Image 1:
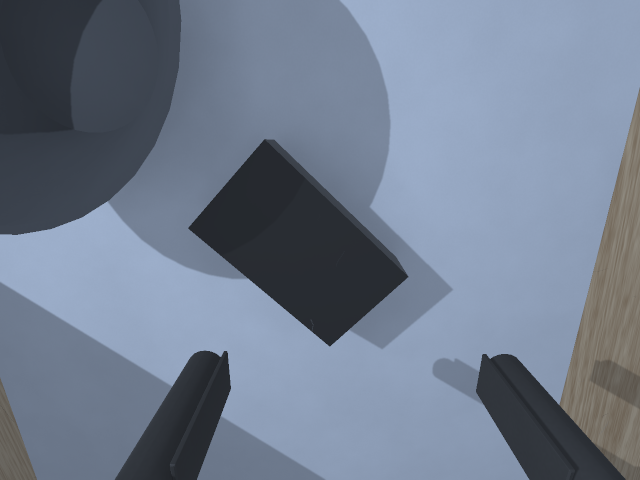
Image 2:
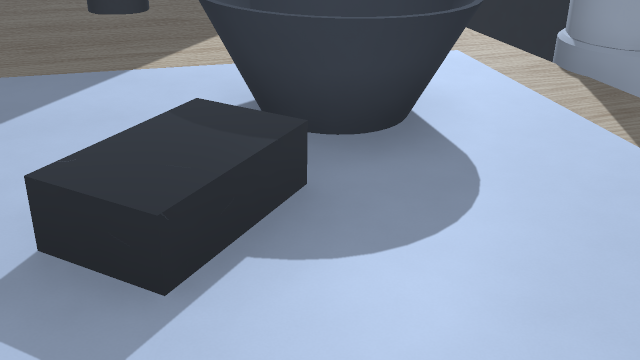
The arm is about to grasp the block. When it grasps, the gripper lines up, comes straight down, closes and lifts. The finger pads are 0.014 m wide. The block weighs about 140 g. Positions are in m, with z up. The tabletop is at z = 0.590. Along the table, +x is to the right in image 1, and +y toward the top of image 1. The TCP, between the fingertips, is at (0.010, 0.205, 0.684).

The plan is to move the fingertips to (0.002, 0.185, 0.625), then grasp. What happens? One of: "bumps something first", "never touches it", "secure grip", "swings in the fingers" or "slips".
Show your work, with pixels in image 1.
Open fingertips: (249, 324) and (404, 326)
Their height above the table: 0.035 m
Way in: clear.
Between the pads: nothing. They close 0.006 m short of it.
Answer: never touches it

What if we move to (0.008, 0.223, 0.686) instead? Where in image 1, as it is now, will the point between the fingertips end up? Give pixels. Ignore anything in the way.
(350, 324)

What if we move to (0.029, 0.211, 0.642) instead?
(388, 294)

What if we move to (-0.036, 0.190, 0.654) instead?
(238, 350)

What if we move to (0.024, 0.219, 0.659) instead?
(386, 294)
